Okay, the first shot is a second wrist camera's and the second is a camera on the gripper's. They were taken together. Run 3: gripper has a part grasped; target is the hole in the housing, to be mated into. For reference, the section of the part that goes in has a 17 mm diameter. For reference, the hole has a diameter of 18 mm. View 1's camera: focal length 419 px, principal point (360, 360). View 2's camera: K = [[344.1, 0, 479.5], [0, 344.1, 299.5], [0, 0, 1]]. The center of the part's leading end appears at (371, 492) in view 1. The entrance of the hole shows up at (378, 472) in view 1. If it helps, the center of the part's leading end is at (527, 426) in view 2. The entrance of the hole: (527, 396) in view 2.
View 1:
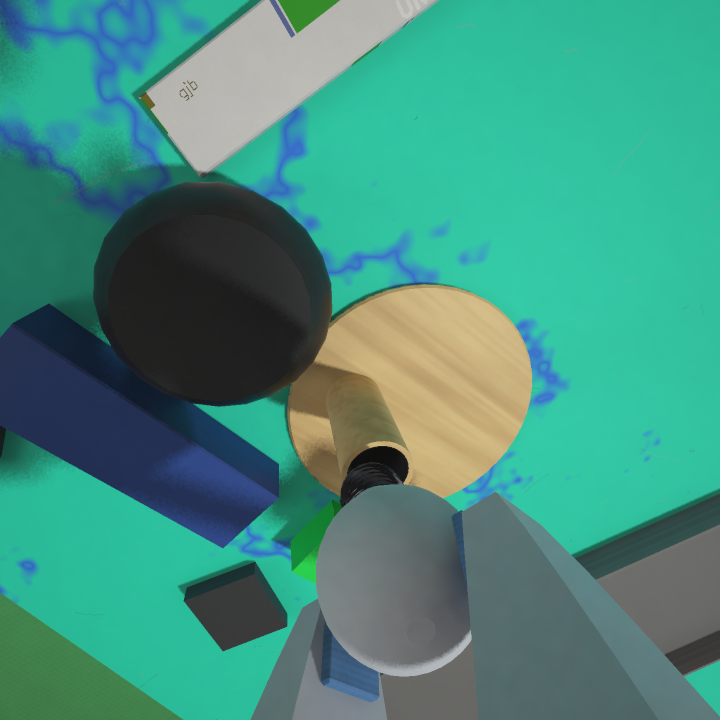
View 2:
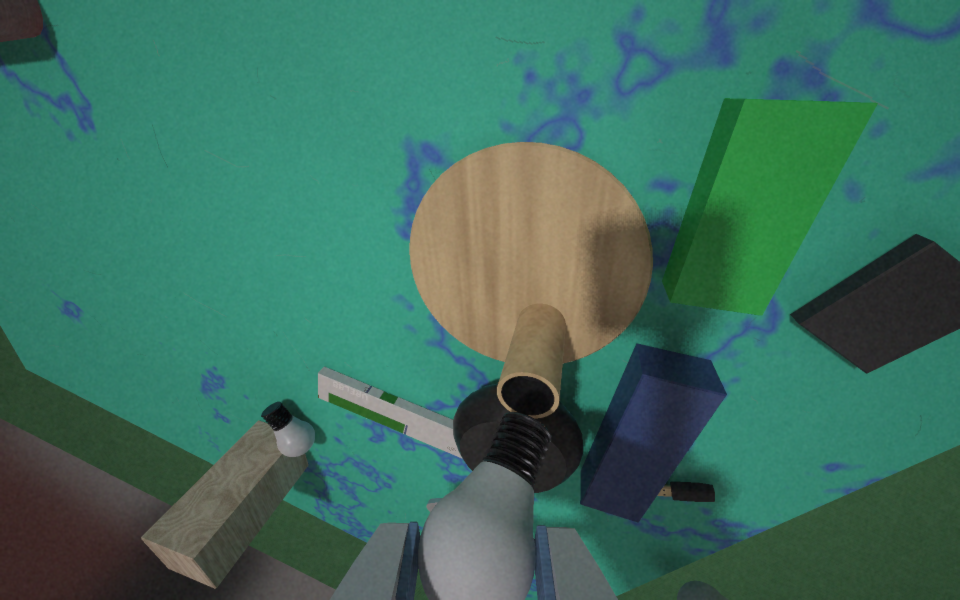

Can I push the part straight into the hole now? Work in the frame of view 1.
Not yet. Tilt the part's back end 19 degrees further from the camera, pivoting on its leading end. Shift the part 3.4 mm to the right and 2.2 mm further from the camera. Then slide it straight in.
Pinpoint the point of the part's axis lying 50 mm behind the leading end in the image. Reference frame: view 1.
(420, 629)
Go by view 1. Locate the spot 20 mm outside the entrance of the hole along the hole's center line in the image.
(395, 525)
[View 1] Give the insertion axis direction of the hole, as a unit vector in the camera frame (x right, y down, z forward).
[-0.17, -0.39, 0.90]
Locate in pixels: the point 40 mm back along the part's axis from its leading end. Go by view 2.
(469, 569)
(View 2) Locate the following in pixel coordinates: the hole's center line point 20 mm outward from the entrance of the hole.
(517, 446)
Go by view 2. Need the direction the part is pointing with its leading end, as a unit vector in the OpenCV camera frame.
[0.44, -0.66, 0.61]
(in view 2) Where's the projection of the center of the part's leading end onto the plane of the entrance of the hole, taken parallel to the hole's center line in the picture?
(531, 404)
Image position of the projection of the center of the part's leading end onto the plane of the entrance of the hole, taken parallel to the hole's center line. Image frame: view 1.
(365, 470)
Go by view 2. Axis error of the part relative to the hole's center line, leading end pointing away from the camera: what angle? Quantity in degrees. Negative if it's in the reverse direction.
-15
